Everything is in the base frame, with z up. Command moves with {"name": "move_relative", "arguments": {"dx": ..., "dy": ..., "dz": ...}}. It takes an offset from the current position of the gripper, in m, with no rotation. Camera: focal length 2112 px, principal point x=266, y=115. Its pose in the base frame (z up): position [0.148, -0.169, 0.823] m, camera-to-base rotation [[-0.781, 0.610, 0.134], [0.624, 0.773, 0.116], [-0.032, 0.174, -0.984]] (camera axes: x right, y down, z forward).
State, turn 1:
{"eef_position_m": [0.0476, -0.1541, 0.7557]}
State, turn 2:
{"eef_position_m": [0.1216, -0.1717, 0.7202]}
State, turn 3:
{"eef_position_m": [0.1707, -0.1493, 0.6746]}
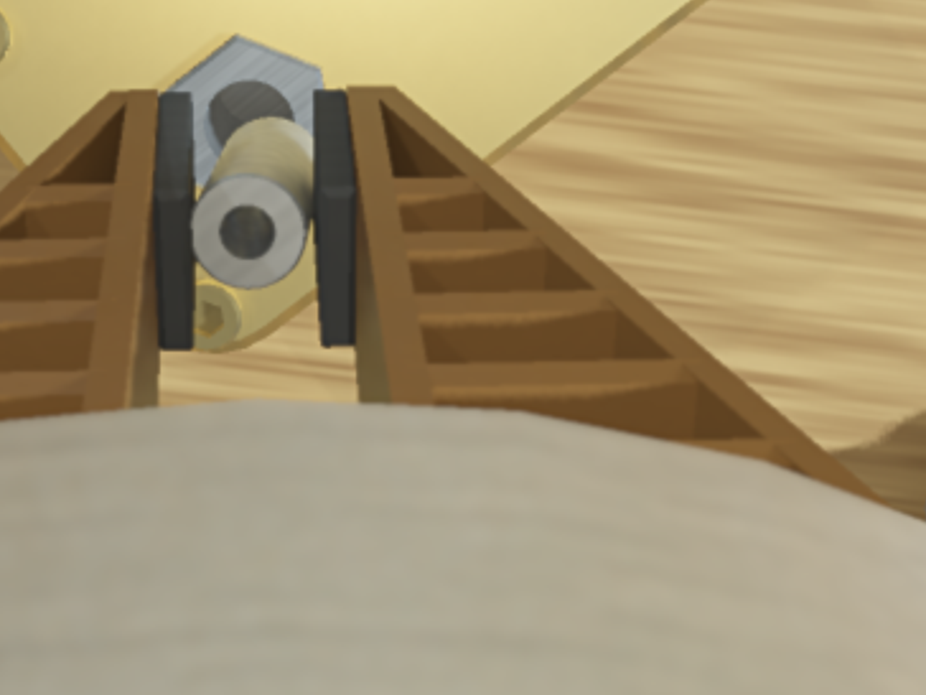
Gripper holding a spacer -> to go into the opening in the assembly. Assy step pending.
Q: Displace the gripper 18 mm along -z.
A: {"name": "move_relative", "arguments": {"dx": 0.0000, "dy": 0.0000, "dz": -0.0180}}
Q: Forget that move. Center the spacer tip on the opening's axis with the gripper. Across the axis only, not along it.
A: {"name": "move_relative", "arguments": {"dx": 0.0032, "dy": -0.0006, "dz": 0.0000}}
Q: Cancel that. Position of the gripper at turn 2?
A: [0.1216, -0.1717, 0.7202]
